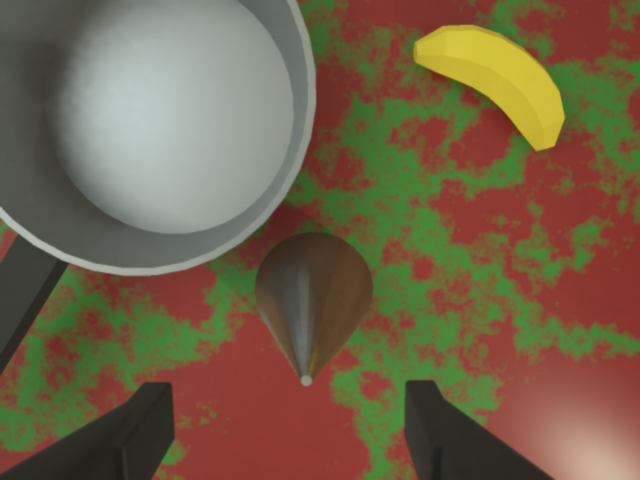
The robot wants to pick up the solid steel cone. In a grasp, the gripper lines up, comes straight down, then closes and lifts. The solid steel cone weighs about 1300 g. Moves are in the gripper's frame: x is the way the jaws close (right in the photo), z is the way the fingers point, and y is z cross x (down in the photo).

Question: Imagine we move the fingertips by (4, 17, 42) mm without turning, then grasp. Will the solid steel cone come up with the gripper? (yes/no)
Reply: no
